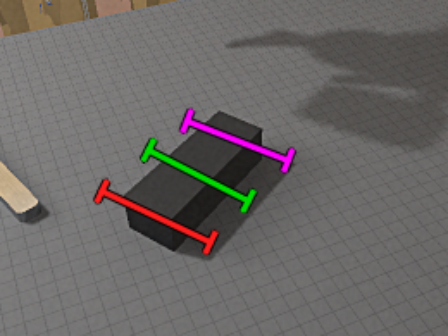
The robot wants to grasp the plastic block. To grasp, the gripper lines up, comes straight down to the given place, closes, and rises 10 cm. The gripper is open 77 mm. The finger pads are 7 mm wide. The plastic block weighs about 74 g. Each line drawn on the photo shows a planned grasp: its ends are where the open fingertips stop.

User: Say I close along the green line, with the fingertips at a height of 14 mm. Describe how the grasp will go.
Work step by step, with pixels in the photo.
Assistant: Open fingertips: [148, 150] and [248, 201]
Way in: clear.
The fingers overlap it by 13 mm from their tips.
Width at the pads: 33 mm
Once gripped, the pads press on it head-on.
Weight: about 74 g
Center of mass: [198, 176], 1 mm horizontally from the middle of where it's gripped
The pads can hold that.
Answer: It's held firmly, and lifts cleanly.
